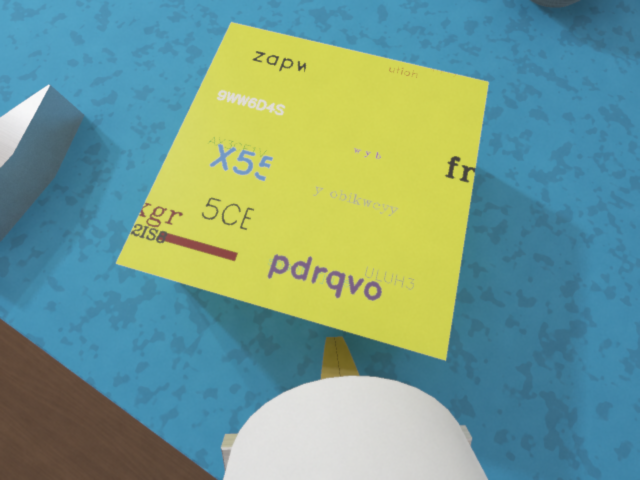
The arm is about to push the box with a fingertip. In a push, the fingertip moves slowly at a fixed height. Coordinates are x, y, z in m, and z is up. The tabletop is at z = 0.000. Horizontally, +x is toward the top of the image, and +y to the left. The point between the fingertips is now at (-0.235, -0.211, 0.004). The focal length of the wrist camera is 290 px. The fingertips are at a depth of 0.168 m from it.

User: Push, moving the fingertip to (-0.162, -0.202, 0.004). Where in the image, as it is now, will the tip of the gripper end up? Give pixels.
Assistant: (319, 223)

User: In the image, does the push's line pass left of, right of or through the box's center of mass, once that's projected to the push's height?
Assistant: Through it

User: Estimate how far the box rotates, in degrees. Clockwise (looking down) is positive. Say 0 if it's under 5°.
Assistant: 0
